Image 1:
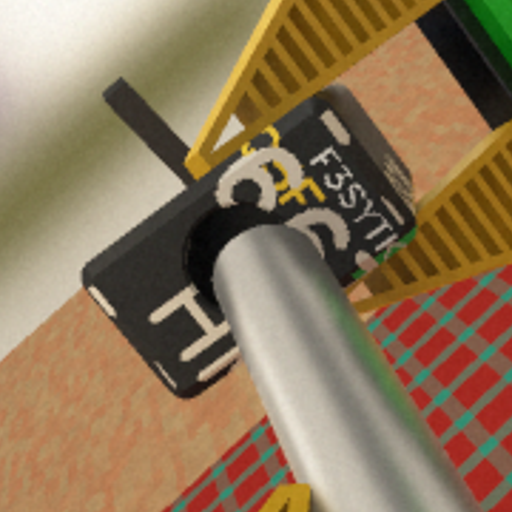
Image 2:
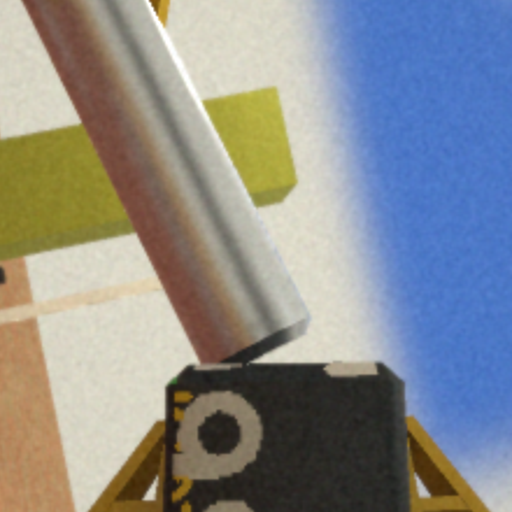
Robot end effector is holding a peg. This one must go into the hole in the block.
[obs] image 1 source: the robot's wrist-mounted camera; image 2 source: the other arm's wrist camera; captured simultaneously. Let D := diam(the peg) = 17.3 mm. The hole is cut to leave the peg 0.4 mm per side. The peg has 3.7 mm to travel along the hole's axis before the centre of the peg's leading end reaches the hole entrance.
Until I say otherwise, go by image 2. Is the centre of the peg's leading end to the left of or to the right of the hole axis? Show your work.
Tip at [264, 355], hole at [283, 383]
Gap along the axis ≈ 3.7 mm
Pushed straight in, it lands at [264, 382]
Its miss has a component of 19.2 px to the left
Scale that way ≈ 6.92 px/mm
Offset = 19.2 / 6.92 = 2.8 mm
=> left
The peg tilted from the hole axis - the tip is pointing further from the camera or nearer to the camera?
further
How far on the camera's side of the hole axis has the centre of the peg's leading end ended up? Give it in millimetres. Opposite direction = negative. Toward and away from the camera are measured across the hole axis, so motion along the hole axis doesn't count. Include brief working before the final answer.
Image 2: tip at [264, 355], hole at [283, 383]
Image 1: tip at [264, 267], hole at [242, 260]
Let g be the gap along the axis, d the offset away from image 2's camera, and s the offset to the right in image 2
s ≈ -2.8 mm
In image 2 it looks 4.0 mm out along the axis: 0.99 g - 0.1 d = 4.0
In image 1 it looks -1.1 mm out along the axis: 0.25 g + 0.93 d - 0.28 s = -1.1
Solving: g = 3.7 mm, d = -3.0 mm
=> 3.0
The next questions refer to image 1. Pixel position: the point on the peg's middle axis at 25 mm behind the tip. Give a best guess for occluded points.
[309, 352]
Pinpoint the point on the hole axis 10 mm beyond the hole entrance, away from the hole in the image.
[232, 273]
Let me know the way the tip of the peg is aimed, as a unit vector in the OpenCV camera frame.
[-0.38, -0.46, 0.80]
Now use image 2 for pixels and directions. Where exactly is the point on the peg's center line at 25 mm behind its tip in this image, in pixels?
[187, 203]
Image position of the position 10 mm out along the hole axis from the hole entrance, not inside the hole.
[282, 316]
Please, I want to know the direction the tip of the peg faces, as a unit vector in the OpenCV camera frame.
[0.46, 0.88, -0.14]
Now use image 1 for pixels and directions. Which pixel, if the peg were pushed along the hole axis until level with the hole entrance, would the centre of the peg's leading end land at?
[267, 263]
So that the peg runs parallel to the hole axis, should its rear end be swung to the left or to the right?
left
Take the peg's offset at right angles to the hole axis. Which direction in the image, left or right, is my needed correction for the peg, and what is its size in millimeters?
Left, 4.0 mm
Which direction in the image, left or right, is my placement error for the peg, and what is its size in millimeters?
Right, 4.0 mm
